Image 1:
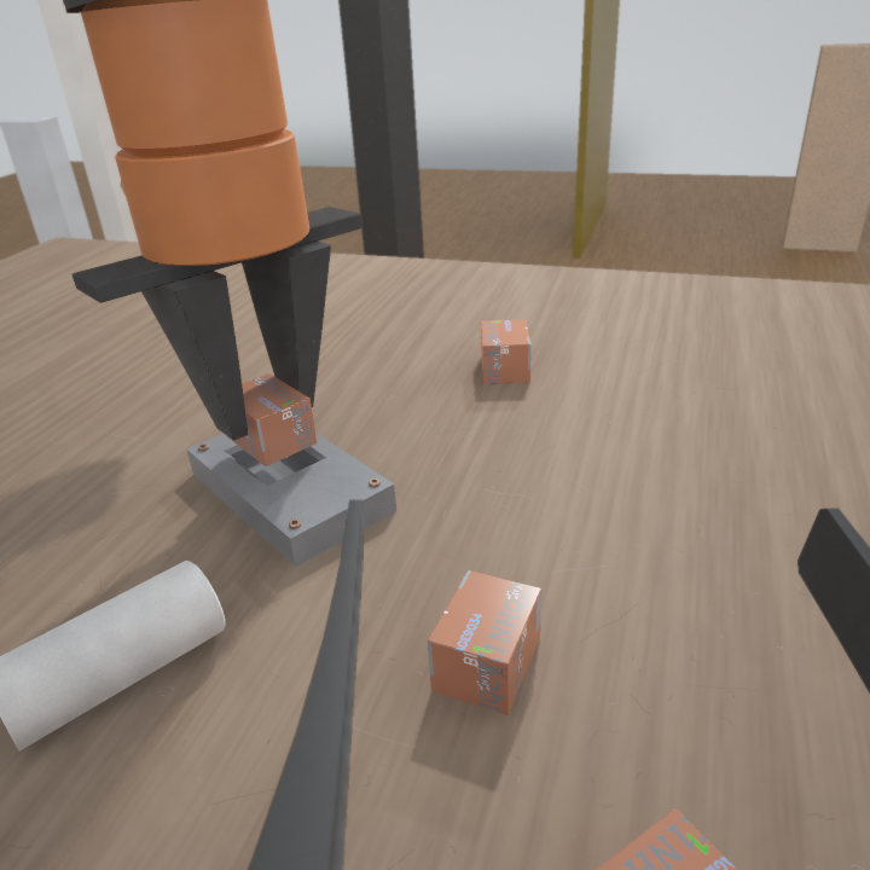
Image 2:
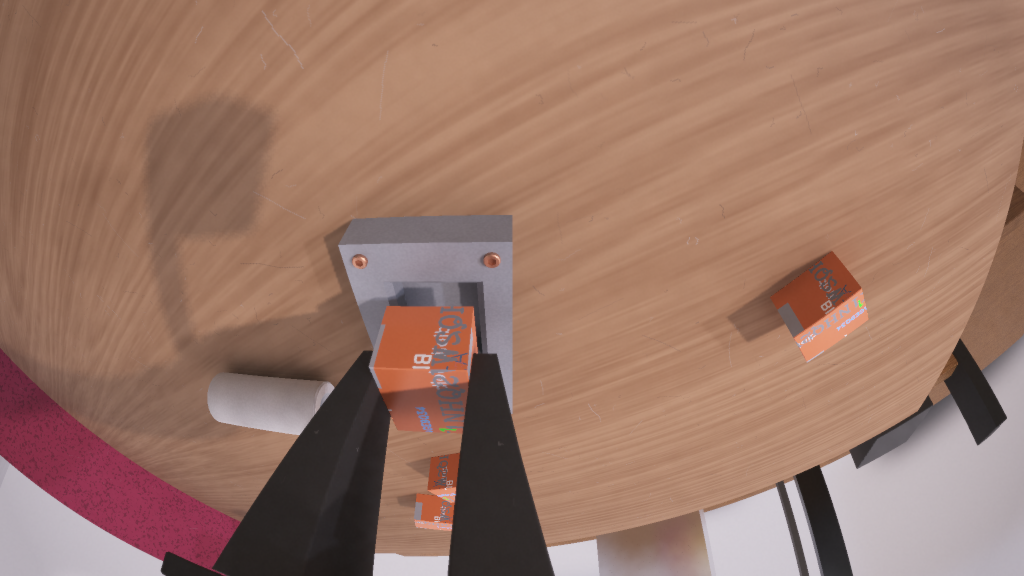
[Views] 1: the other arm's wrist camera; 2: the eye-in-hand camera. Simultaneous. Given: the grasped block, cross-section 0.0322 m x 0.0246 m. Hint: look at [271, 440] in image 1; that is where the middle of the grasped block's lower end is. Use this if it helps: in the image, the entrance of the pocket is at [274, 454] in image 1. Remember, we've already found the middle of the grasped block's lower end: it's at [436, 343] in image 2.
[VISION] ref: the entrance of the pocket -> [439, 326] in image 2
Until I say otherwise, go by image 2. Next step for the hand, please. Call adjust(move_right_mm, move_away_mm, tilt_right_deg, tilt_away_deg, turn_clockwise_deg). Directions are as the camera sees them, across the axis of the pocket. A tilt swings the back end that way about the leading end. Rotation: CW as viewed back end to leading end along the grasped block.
adjust(-0.1, -0.3, 0, 0, 0)
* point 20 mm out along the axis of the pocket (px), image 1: [266, 414]
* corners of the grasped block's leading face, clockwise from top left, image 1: [227, 437], [277, 416], [317, 443], [265, 467]
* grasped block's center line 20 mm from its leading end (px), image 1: [263, 399]
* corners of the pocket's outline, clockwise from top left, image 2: [390, 286], [476, 286], [482, 358], [410, 357]
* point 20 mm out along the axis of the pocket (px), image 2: [431, 377]
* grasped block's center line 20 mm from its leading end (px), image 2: [428, 399]
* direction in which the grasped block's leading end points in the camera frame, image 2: [0.00, -0.67, 0.75]
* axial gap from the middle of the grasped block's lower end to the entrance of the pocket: 7 mm
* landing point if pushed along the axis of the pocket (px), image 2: [439, 326]
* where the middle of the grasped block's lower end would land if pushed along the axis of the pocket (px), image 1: [274, 454]

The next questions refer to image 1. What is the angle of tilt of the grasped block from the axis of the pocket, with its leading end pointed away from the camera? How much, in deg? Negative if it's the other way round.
0
